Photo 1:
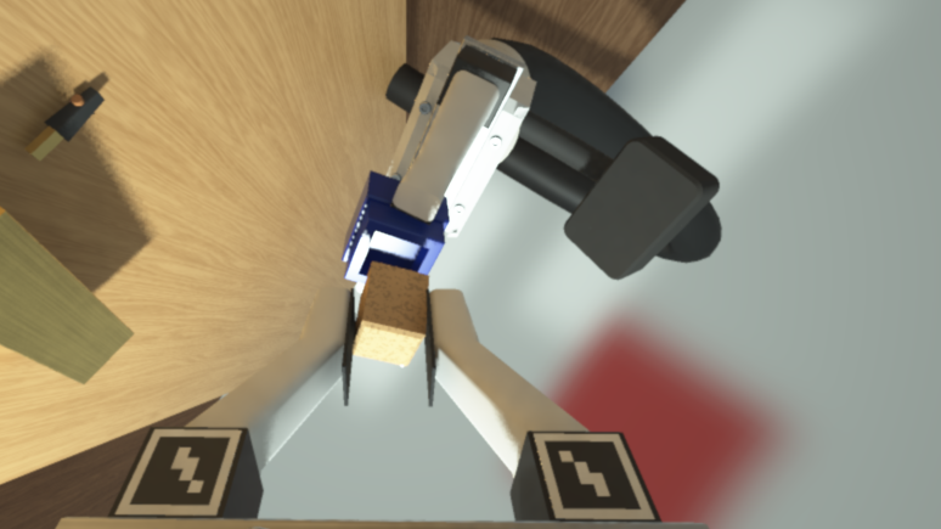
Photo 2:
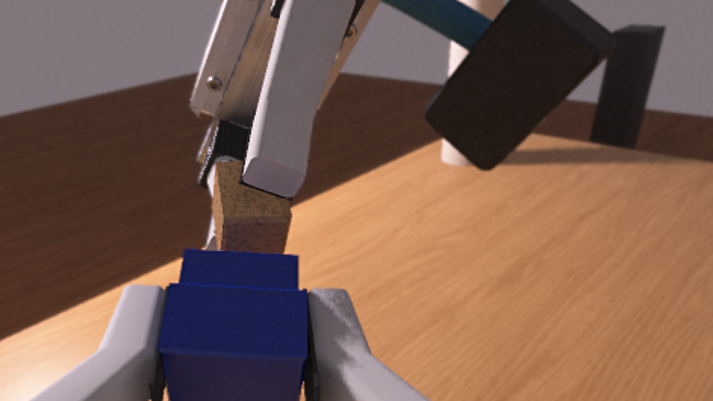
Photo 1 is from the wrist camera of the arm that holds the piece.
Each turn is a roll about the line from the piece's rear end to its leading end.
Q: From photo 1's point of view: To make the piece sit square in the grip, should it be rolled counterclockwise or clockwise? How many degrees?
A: 14° counterclockwise
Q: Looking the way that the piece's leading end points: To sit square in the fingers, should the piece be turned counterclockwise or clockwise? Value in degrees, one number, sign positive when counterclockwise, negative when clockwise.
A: 14
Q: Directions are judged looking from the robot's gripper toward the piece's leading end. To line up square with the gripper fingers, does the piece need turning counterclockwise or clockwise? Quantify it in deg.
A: 14° counterclockwise
